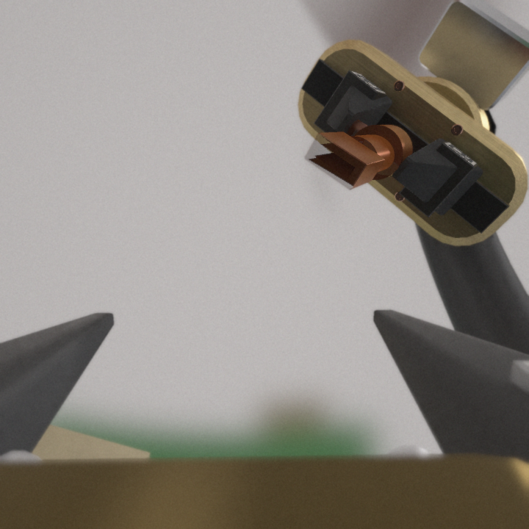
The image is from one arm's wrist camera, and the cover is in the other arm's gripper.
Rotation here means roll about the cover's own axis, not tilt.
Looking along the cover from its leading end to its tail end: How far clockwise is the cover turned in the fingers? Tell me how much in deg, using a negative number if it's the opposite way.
-5
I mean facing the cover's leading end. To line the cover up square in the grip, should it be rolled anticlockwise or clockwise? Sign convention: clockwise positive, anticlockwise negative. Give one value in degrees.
5
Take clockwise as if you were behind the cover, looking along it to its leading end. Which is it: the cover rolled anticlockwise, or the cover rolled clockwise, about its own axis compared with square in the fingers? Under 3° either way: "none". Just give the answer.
Clockwise
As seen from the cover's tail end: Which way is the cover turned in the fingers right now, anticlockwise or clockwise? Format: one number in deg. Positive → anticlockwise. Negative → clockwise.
-5
